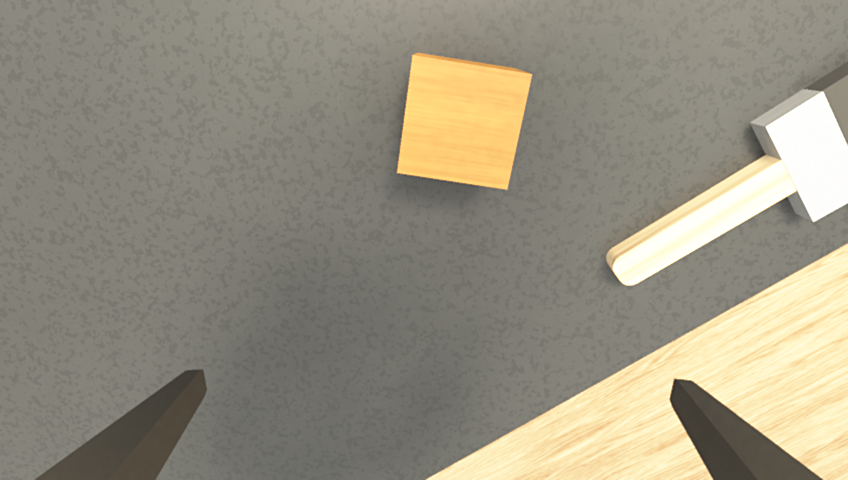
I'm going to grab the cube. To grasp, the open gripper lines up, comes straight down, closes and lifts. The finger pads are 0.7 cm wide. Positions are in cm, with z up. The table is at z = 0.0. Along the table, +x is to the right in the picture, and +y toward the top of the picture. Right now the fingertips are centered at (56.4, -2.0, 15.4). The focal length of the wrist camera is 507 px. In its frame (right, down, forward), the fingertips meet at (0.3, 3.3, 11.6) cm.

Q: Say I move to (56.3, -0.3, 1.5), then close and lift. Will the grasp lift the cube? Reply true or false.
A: false
